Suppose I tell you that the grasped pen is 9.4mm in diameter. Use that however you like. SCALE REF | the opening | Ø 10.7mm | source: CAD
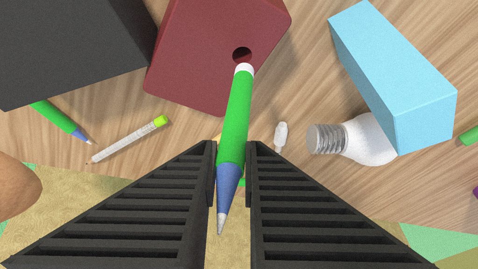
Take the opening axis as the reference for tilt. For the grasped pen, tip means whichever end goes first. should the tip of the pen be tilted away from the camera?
no

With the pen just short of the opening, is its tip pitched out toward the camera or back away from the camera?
Back away from the camera

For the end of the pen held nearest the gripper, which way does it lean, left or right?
left
